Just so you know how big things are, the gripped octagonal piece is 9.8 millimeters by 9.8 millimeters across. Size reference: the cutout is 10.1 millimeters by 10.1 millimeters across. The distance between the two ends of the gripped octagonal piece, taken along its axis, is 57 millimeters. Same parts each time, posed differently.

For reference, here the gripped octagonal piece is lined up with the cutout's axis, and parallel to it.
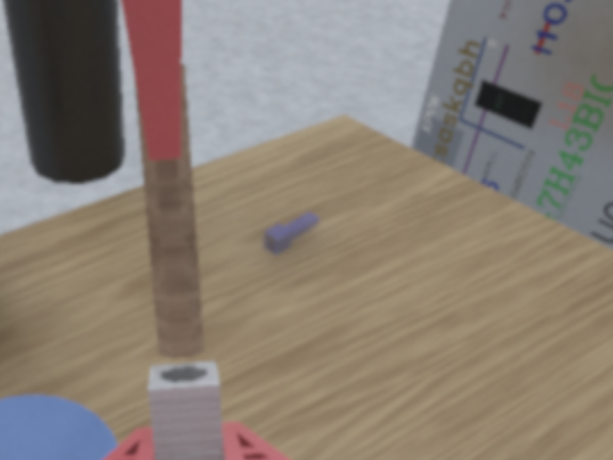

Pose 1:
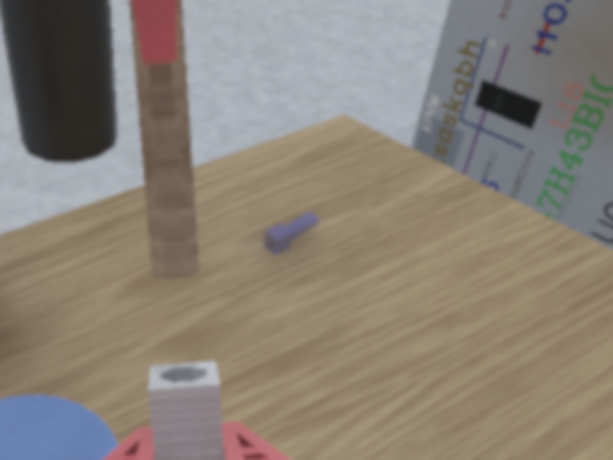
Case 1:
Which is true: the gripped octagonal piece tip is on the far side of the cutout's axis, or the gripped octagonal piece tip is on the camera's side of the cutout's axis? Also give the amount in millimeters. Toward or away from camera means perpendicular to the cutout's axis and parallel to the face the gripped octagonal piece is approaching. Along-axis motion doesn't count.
0.1 mm to the camera's side
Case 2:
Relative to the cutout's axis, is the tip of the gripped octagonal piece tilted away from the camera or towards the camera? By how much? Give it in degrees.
0 degrees
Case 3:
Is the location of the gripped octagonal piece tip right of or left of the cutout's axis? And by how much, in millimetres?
0.1 mm right
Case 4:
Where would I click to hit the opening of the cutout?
[183, 373]
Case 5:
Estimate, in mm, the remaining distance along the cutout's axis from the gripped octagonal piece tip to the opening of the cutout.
22.1 mm

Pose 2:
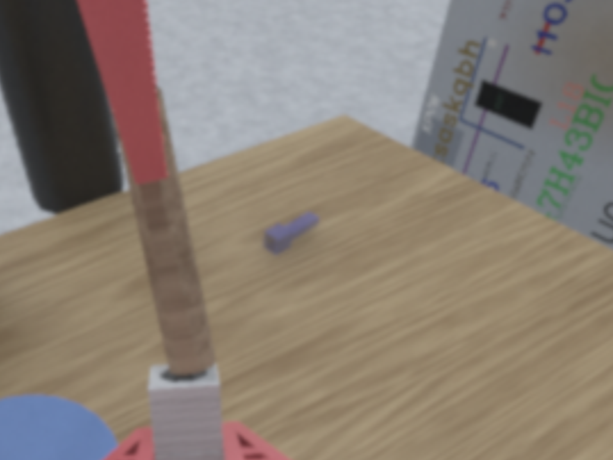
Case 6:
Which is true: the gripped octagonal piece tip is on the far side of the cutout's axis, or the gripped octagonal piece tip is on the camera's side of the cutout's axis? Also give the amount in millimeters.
0.4 mm to the camera's side
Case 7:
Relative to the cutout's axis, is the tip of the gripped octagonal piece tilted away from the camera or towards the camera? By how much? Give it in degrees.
1 degree towards
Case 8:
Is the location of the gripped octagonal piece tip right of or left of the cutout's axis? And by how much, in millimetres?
2.2 mm right
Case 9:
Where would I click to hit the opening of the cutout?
[183, 373]
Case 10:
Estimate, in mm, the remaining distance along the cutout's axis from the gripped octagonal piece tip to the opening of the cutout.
1.6 mm

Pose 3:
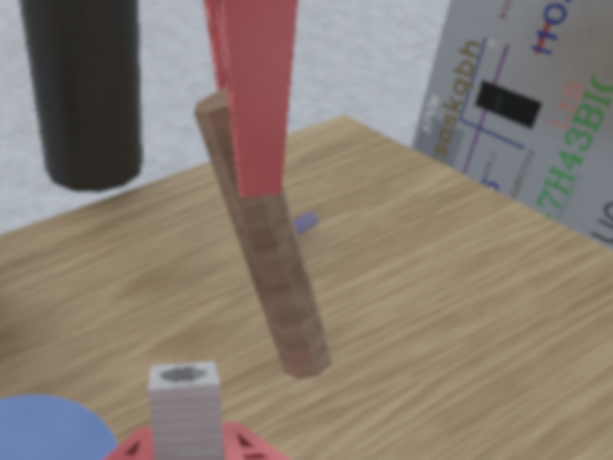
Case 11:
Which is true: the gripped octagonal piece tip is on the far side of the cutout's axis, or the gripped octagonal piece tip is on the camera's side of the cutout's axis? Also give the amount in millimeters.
3.3 mm to the camera's side
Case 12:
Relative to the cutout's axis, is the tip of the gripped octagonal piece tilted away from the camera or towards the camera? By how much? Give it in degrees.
20 degrees away
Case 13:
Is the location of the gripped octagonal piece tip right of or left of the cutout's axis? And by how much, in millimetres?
26.4 mm right
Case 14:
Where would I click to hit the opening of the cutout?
[183, 373]
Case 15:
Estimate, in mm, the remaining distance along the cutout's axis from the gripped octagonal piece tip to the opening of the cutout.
2.4 mm

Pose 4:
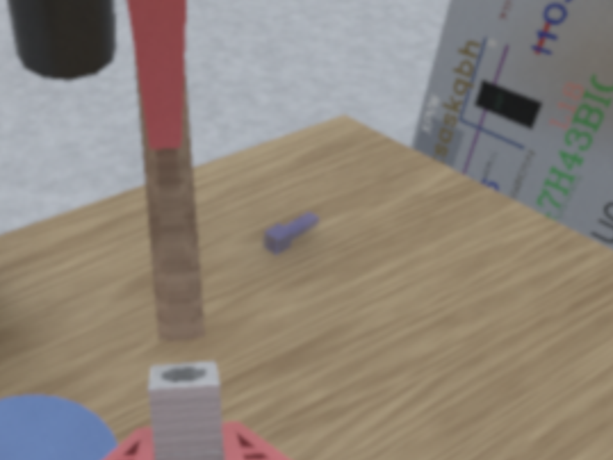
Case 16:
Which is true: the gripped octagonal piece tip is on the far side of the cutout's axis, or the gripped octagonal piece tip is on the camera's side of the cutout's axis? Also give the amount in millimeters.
2.4 mm to the camera's side
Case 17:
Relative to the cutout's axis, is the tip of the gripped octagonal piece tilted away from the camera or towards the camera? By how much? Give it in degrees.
6 degrees towards
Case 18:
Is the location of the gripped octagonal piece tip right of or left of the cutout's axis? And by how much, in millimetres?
0.3 mm right
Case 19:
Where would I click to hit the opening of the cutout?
[183, 373]
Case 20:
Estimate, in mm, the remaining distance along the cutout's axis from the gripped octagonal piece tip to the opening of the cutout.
9.1 mm

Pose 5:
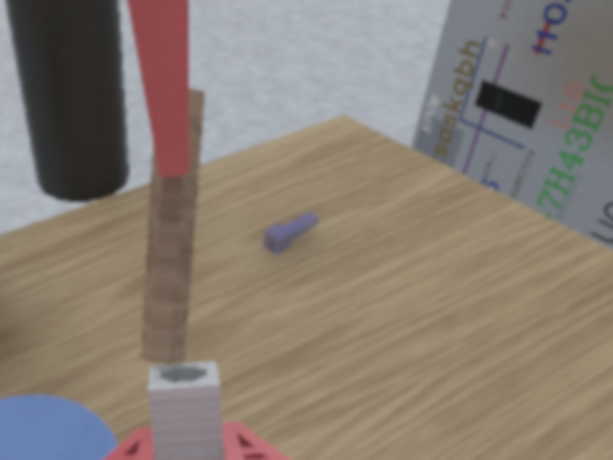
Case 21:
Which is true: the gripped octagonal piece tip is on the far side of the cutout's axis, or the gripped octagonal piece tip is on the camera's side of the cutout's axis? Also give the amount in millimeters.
6.1 mm to the far side
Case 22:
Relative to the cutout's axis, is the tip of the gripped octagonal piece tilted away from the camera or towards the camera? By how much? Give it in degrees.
2 degrees towards
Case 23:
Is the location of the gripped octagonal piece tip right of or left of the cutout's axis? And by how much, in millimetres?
4.2 mm left
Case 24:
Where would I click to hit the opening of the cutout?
[183, 373]
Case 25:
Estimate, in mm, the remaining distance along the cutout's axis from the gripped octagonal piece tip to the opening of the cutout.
2.1 mm

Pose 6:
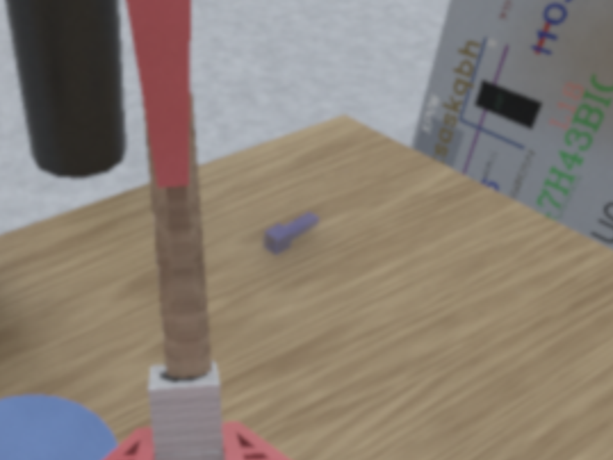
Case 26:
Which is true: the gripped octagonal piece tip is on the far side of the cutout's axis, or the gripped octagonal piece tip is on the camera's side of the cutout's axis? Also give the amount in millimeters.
0.6 mm to the far side
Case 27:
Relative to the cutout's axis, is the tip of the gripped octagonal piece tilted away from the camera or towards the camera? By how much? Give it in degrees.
2 degrees towards
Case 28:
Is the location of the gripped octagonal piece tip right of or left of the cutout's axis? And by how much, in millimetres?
1.2 mm right
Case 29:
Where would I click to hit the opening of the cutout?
[183, 373]
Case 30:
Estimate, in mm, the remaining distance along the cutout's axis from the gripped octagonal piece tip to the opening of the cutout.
0.3 mm

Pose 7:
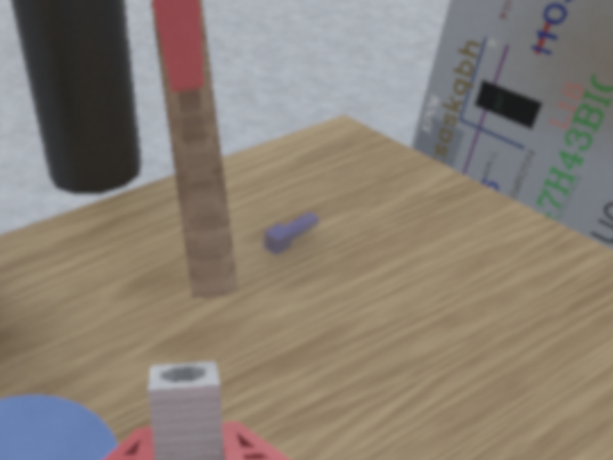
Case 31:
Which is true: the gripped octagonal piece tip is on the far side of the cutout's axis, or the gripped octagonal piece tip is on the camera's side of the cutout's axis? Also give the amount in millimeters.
1.0 mm to the far side
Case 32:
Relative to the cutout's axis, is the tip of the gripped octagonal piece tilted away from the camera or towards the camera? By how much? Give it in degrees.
2 degrees towards
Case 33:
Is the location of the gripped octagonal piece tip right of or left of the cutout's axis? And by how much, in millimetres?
8.0 mm right
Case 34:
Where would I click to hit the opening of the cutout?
[183, 373]
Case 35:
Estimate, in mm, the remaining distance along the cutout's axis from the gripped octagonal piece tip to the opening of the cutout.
17.2 mm
